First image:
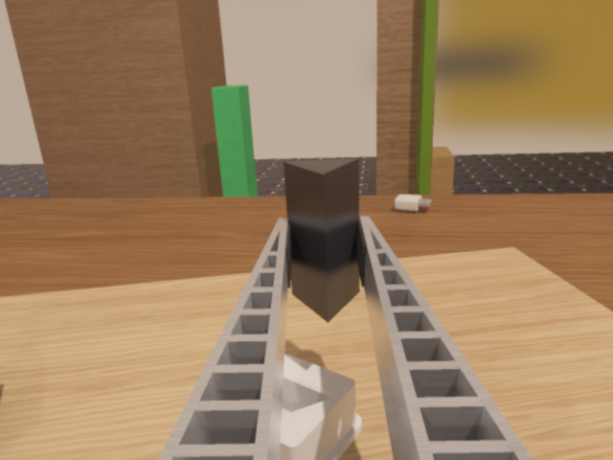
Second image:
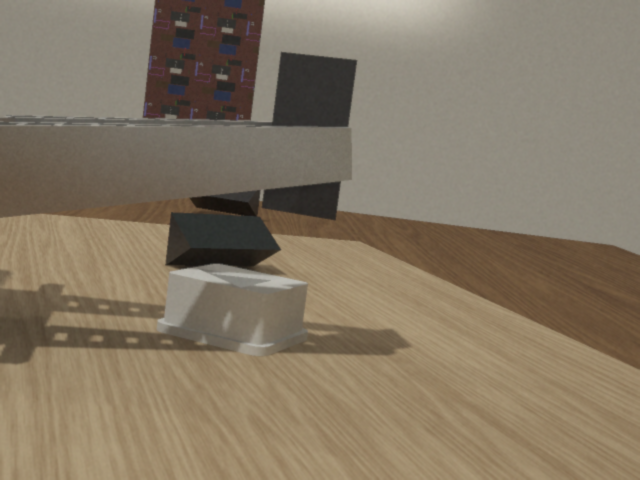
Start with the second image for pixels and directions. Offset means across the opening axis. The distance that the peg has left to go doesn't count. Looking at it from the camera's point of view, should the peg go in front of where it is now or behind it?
behind

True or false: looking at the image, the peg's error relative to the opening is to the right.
True
